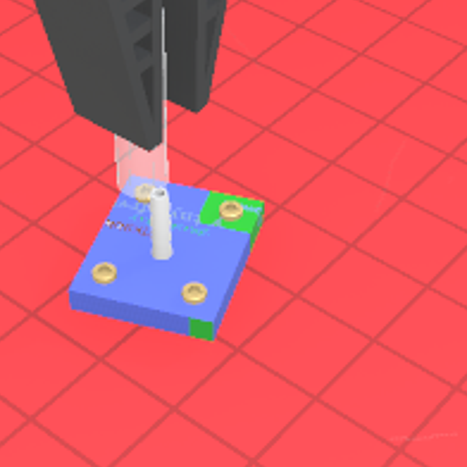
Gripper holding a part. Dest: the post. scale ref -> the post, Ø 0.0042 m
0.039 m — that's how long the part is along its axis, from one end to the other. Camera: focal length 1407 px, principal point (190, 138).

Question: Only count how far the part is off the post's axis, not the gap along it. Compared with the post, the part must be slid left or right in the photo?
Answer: Right

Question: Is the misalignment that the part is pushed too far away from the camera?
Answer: No

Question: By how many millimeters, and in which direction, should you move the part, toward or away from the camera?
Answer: 3 mm away from the camera

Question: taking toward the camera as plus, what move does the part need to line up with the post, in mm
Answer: -3 mm
